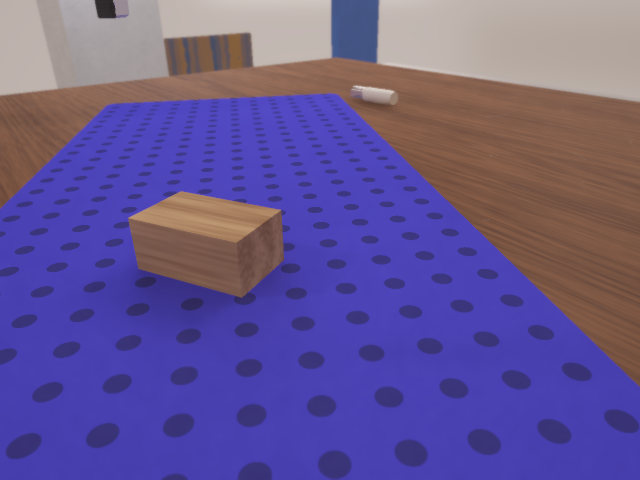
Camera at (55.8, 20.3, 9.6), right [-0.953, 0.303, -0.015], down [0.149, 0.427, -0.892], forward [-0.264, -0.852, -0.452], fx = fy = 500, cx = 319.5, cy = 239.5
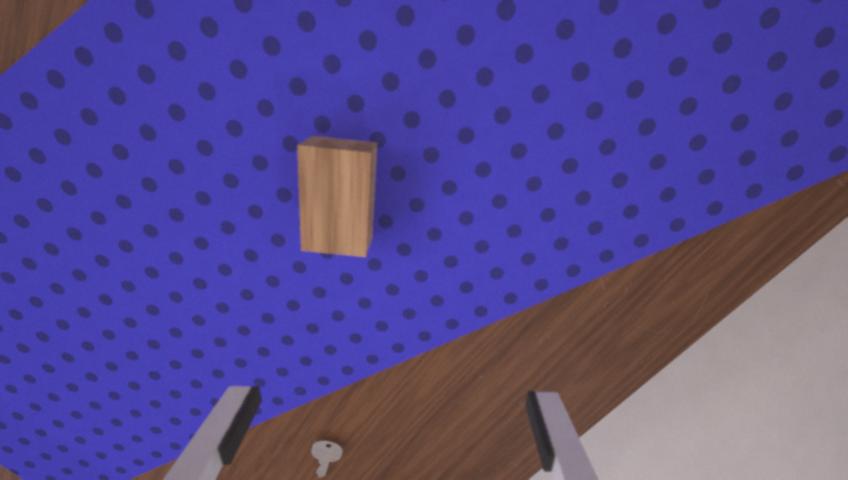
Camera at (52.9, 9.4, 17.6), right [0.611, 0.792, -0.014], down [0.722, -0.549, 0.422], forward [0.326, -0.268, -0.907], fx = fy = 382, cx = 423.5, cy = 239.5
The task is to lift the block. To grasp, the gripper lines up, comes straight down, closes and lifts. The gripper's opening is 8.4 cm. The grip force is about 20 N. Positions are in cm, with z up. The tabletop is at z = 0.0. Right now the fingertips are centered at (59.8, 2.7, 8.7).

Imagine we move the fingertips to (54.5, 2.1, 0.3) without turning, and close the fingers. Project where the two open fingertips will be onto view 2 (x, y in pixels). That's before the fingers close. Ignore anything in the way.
(240, 195) and (416, 197)

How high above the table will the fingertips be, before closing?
0.3 cm

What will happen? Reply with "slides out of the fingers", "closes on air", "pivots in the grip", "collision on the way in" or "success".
success

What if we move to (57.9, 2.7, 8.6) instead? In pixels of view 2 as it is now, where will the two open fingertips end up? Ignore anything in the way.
(215, 353) and (492, 358)

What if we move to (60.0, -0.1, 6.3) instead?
(242, 378) and (454, 382)

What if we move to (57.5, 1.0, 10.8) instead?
(119, 430) and (442, 436)

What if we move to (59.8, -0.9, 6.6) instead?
(221, 390) and (434, 394)

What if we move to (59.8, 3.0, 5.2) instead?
(301, 320) and (511, 323)

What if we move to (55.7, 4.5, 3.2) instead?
(270, 205) and (480, 208)

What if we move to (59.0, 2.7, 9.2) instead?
(236, 388) and (515, 394)
